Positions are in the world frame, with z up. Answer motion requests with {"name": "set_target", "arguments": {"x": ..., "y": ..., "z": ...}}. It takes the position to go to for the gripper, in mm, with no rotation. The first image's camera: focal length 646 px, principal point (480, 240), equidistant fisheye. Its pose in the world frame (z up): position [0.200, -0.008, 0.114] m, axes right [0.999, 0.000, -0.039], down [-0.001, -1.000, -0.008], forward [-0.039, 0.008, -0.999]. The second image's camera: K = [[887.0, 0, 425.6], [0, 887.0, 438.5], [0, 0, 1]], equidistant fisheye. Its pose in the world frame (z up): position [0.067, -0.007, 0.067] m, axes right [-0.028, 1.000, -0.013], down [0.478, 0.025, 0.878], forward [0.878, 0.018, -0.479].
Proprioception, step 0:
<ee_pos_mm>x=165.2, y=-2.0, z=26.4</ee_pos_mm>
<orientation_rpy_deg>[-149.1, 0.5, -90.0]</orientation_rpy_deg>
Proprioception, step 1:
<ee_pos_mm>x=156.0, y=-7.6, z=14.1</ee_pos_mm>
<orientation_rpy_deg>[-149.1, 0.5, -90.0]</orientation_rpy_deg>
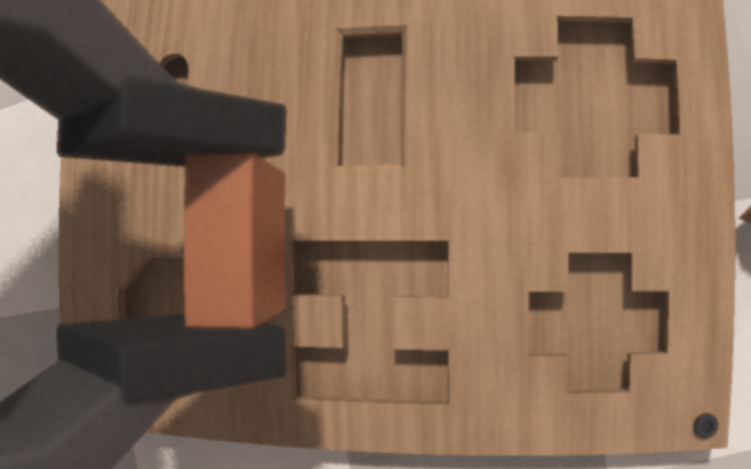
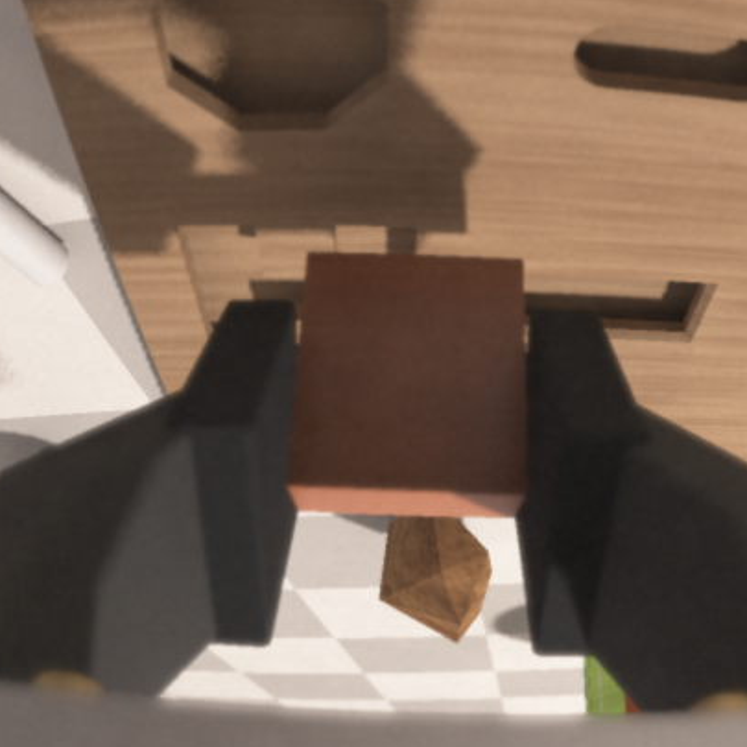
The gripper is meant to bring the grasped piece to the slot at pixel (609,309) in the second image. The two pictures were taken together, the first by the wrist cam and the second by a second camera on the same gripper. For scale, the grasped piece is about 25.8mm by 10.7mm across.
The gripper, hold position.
{"name": "set_target", "arguments": {"x": 156.0, "y": -7.6, "z": 14.1}}
